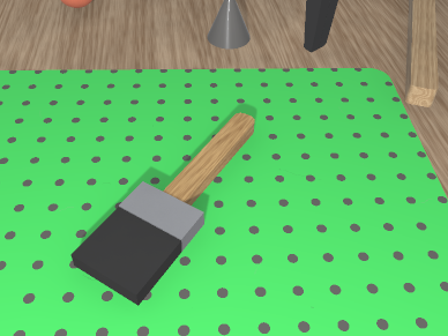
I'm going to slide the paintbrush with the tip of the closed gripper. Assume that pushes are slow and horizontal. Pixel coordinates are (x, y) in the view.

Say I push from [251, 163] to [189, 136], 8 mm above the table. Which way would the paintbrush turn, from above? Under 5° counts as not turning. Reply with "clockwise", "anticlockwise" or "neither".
anticlockwise
